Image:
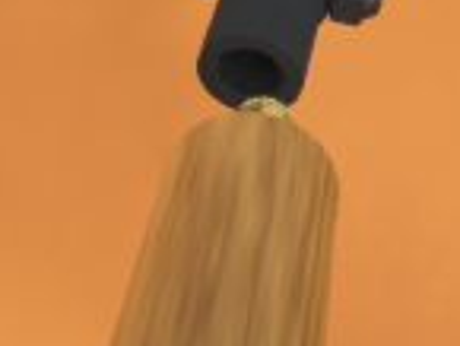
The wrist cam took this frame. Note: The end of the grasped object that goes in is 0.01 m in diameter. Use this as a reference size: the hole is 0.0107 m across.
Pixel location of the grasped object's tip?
[263, 123]

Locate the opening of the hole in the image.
[249, 77]

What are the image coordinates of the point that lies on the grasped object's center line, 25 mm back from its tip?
[246, 208]

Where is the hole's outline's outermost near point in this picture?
[255, 54]

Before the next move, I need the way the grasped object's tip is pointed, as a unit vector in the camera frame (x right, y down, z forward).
[0.16, -0.57, 0.81]

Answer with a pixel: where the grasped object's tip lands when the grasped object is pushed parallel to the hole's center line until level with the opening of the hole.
[275, 81]

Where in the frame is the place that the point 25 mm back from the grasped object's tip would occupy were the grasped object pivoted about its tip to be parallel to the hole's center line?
[229, 245]

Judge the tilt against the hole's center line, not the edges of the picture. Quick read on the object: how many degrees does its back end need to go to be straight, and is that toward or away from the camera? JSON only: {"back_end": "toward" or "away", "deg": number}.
{"back_end": "away", "deg": 18.6}

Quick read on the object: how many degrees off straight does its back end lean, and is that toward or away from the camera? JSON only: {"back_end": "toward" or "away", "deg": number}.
{"back_end": "toward", "deg": 18.6}

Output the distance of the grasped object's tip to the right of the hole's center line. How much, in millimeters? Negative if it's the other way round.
4

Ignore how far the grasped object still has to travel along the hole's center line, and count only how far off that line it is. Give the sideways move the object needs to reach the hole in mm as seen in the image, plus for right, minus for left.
-4 mm

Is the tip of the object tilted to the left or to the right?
The tip is tilted to the left.

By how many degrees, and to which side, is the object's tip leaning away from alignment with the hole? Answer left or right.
1.6 degrees, left

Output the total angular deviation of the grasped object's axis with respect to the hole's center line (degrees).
18.7
